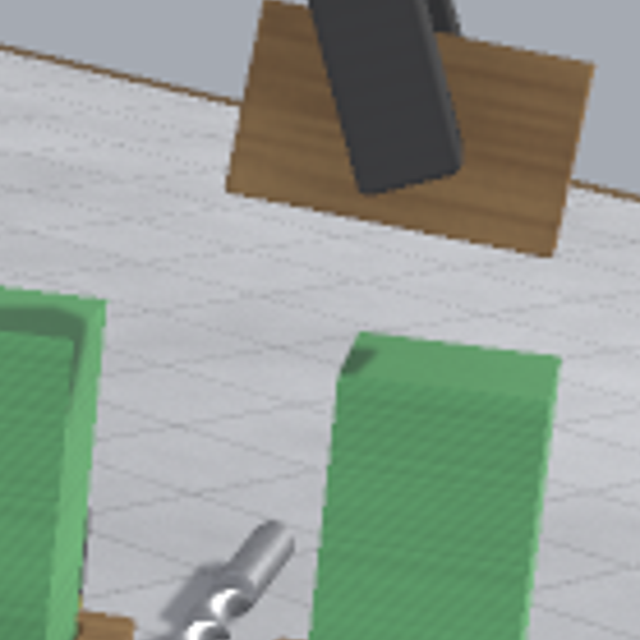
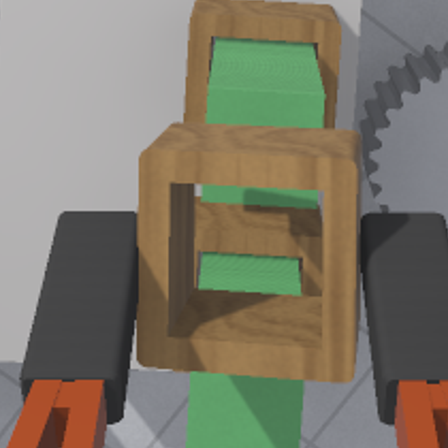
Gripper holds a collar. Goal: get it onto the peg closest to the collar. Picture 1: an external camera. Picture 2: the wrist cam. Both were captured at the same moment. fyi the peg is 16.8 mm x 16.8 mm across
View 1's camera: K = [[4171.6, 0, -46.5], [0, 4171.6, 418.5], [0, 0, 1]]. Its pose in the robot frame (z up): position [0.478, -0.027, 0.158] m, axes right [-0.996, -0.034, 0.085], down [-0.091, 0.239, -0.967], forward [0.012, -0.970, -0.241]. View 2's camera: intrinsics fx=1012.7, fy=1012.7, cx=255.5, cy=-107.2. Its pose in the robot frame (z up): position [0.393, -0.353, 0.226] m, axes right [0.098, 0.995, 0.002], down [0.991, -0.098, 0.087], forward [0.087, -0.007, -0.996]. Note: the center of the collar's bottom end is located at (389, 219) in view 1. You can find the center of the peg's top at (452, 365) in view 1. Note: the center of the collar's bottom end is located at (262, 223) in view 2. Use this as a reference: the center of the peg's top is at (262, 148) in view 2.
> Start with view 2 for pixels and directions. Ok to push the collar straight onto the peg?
Not yet. Swing the collar's rear end 8° to the right and 6° further from the camera, pivoting on its leading end. Roll it 3° clockwise, as seen from its rear end. Shift the collar 6 mm nearer to the camera. Then guide it straight on.
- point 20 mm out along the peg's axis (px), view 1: (480, 121)
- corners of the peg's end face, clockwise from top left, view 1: (359, 331), (561, 356), (549, 400), (338, 373)
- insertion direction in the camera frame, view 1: [-0.09, 0.97, 0.24]
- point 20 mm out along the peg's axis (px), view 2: (264, 203)
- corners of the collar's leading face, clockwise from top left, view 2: (168, 121), (362, 129), (360, 328), (165, 314)
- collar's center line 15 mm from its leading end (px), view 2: (245, 263)
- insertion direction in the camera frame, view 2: [0.00, -0.09, 1.00]
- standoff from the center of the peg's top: 11 mm
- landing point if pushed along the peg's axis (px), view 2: (262, 191)
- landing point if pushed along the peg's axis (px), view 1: (374, 356)
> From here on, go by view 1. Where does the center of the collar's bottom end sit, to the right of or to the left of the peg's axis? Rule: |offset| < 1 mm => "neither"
left
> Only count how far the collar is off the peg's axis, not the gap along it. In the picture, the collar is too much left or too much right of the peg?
Too much left
